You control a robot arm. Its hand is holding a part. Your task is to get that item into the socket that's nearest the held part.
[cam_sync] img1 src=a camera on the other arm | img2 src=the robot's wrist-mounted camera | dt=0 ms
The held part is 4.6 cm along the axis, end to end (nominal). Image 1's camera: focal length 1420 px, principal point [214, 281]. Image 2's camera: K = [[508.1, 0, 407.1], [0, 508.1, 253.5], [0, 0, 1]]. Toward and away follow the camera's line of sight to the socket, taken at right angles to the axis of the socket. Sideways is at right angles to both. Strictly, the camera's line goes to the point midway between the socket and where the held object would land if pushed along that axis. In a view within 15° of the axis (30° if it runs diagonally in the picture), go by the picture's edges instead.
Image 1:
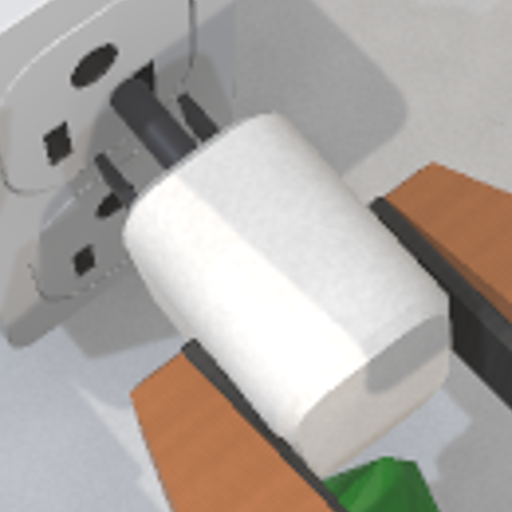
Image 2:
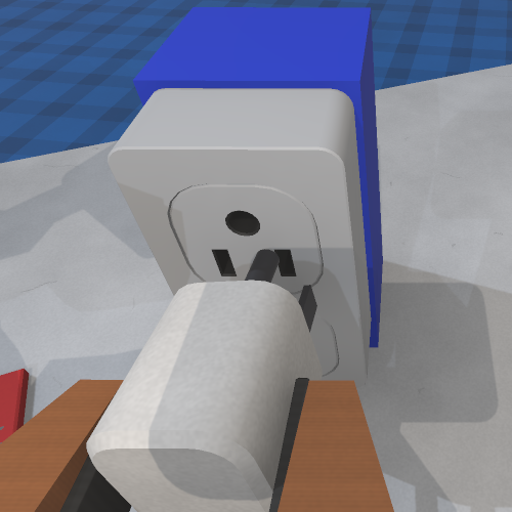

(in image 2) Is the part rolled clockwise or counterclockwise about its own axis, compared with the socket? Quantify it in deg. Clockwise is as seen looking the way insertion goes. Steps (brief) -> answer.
Across its tip, its midline runs from [244, 279] to [308, 276]
Matched to the socket, that would run from [243, 276] to [309, 279]
So it's rolled about 7° counterclockwise
Final answer: Counterclockwise, 7 deg
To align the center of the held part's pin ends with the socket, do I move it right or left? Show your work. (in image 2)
Tip at [276, 278], socket at [249, 245]
Gap along the axis ≈ 1.0 mm
Pushed straight in, it lands at [277, 274]
Its miss has a component of 34.5 px right
Scale that way ≈ 5.02 px/mm
Offset = 34.5 / 5.02 = 6.9 mm
Final answer: Left
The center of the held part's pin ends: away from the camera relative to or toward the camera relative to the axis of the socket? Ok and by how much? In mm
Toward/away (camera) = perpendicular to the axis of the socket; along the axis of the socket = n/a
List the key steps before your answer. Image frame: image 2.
Image 2: tip at [276, 278], socket at [249, 245]
Image 1: tip at [135, 115], socket at [98, 92]
Let g be the gap along the axis, d the offset away from image 2's camera, and s the offset to the right in image 2
s ≈ 6.9 mm
In image 2 it looks 5.0 mm out along the axis: 0.73 g + 0.68 d - 0.03 s = 5.0
In image 1 it looks 1.5 mm across the axis (right is positive): -0.61 d + 0.79 s = 1.5
Solving: g = 1.1 mm, d = 6.5 mm
Final answer: Away, 6.5 mm
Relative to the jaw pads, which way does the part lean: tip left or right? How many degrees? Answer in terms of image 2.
Right, 3 deg
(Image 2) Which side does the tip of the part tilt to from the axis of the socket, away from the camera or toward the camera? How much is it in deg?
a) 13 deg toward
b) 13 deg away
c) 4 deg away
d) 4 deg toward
c
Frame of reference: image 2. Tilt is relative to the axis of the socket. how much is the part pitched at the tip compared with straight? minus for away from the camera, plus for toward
-4°
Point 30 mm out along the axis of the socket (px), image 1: [265, 280]
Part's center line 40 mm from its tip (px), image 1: [339, 357]
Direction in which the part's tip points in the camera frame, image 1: [-0.58, -0.71, 0.40]
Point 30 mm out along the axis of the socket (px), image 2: [207, 377]
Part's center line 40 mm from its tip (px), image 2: [207, 456]
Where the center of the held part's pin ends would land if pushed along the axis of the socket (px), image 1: [130, 109]
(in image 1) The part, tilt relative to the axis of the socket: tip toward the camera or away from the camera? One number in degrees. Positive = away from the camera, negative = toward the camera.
+7
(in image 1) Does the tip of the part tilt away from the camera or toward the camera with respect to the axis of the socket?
Away
